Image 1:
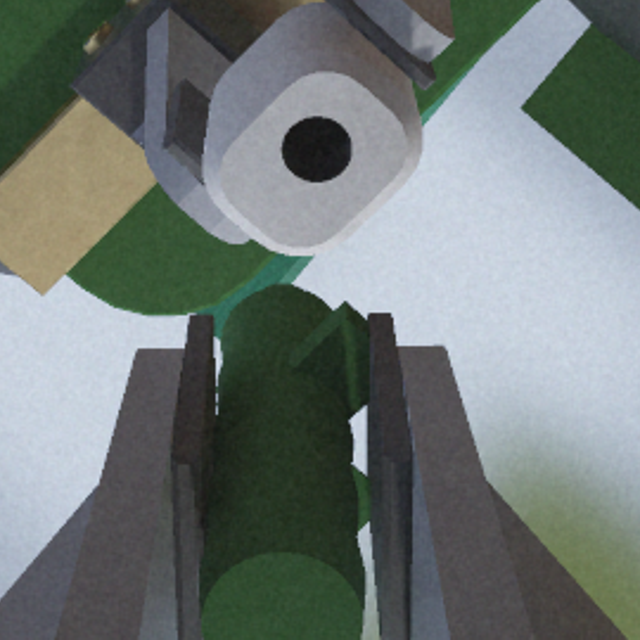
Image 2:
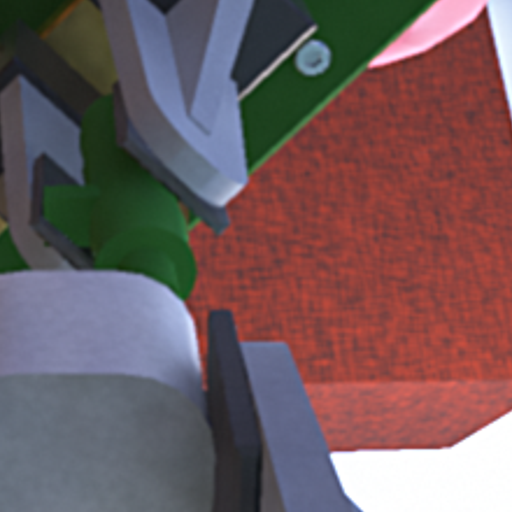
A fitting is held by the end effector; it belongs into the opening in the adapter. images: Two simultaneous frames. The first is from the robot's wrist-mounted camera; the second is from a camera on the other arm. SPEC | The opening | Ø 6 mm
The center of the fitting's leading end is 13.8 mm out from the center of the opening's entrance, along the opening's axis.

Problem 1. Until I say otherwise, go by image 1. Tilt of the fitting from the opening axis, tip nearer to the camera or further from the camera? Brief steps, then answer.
If it were straight, the fitting would be seen about 28° from end-on
It's seen about 25° from end-on
Its tail end leans 28 - 25 = 3° nearer to the camera, so its tip points further from the camera
Answer: Further
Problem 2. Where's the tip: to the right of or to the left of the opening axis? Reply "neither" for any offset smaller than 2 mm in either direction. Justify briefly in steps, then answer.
Tip at (282, 312), opening at (316, 149)
Gap along the axis ≈ 13.8 mm
Pushed straight in, it lands at (282, 237)
Its miss has a component of 36.6 px to the left
Scale that way ≈ 11.42 px/mm
Offset = 36.6 / 11.42 = 3.2 mm
Answer: Left
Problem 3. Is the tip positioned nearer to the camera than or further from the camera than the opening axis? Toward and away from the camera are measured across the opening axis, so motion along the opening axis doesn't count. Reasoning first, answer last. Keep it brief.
Image 1: tip at (282, 312), opening at (316, 149)
Image 2: tip at (151, 304), opening at (56, 349)
Let g be the gap along the axis, d the offset away from image 1's camera, and s the offset to the right in image 1
s ≈ -3.2 mm
In image 1 it looks 12.7 mm out along the axis: 0.37 g + 0.93 d + 0.03 s = 12.7
In image 2 it looks 3.9 mm out along the axis: 0.5 g - 0.6 d - 0.62 s = 3.9
Solving: g = 13.8 mm, d = 8.3 mm
Answer: Further
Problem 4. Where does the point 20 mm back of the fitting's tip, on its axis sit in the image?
(282, 444)
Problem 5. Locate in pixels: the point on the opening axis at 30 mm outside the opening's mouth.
(327, 318)
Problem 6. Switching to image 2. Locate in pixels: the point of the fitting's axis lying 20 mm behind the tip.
(132, 201)
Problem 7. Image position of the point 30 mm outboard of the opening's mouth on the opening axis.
(59, 191)
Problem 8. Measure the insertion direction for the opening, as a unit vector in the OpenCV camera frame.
[0.00, 0.29, -0.96]
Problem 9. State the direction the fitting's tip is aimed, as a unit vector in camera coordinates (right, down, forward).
[0.04, 0.33, -0.94]
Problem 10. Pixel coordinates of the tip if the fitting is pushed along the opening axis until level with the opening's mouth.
(160, 389)
